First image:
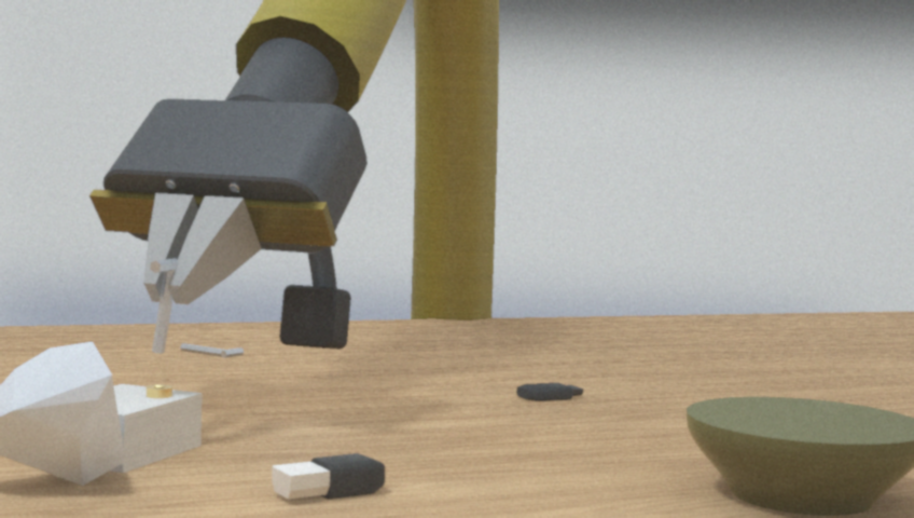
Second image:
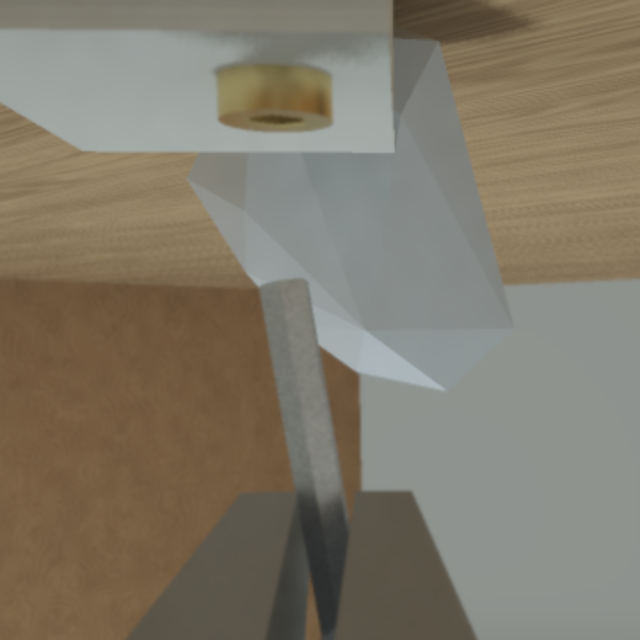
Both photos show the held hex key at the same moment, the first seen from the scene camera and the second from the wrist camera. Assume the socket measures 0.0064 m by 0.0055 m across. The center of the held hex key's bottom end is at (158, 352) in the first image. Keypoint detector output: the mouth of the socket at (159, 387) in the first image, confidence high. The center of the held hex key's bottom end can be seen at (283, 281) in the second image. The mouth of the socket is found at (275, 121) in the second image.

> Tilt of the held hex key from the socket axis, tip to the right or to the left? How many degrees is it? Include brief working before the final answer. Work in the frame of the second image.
Tip at (283, 281)
30 mm back along its center line: (329, 548)
If it were straight, that would be at (290, 550)
The difference has a component of 39.4 px to the right
At about 8.88 px/mm, that's 39.4 / 8.88 = 4.4 mm
Its tail end leans asin(4.4 / 30) = 8° that way, so its tip points to the left
=> 8° left
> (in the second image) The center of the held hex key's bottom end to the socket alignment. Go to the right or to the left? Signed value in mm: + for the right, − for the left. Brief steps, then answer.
Tip at (283, 281), socket at (275, 121)
Gap along the axis ≈ 16.4 mm
Pushed straight in, it lands at (279, 125)
Its miss has a component of 3.1 px to the right
Scale that way ≈ 9.54 px/mm
Offset = 3.1 / 9.54 = 0.3 mm
=> -0.3
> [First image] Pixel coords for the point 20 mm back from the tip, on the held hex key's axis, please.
(164, 310)
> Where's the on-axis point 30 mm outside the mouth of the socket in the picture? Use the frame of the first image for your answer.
(160, 322)
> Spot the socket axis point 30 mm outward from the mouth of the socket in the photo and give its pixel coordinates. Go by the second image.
(283, 407)
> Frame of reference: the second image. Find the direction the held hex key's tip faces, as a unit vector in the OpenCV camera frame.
[-0.15, -0.98, -0.15]
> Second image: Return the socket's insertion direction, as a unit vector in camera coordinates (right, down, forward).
[0.00, -0.99, -0.15]
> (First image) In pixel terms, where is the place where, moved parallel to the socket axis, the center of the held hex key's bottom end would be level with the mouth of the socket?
(157, 387)
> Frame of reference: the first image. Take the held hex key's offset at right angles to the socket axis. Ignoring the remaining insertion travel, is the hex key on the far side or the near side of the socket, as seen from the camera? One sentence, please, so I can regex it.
It is on the near side.
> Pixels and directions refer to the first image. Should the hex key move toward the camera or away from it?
away
